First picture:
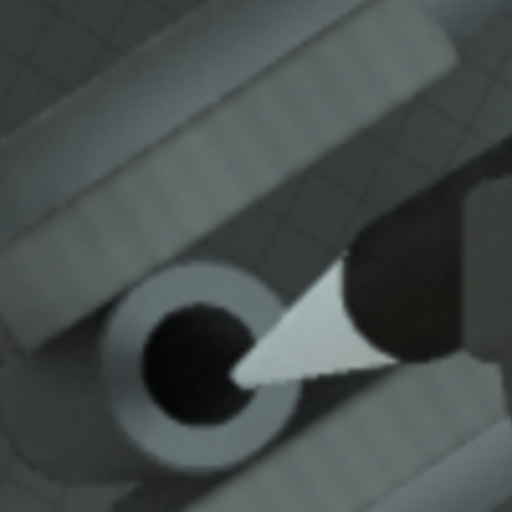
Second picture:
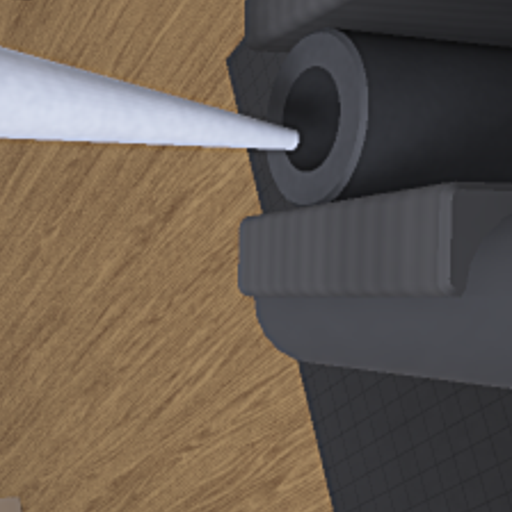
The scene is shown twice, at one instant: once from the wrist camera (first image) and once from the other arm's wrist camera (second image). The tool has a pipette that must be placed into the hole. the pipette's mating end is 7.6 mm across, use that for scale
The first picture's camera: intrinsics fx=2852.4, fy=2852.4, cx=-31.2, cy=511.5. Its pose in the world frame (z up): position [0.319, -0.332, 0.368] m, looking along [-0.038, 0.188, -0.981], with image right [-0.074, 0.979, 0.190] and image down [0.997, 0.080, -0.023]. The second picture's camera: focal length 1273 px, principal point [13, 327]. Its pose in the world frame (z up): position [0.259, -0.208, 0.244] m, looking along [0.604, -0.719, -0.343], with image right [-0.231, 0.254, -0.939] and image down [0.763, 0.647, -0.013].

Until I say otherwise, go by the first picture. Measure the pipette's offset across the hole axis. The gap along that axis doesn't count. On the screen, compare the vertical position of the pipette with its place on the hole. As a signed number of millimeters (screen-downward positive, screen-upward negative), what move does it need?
-1.3 mm

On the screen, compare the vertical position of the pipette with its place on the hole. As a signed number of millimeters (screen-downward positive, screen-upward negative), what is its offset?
+1.3 mm

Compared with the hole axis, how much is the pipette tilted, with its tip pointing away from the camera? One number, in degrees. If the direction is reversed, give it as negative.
-1

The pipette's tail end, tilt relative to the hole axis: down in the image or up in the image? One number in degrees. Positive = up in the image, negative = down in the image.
5

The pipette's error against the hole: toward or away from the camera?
Away

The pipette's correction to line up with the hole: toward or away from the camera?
Toward
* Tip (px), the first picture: [244, 375]
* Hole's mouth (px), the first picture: [201, 365]
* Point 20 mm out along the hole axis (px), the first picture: [291, 342]
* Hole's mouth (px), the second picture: [309, 119]
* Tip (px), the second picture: [292, 139]
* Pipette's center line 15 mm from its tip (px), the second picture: [116, 111]
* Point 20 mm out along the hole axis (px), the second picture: [70, 100]
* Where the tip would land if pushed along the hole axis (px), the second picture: [319, 141]
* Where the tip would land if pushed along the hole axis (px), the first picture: [234, 377]

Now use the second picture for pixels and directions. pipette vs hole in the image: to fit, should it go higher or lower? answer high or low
high

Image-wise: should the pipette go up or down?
Up
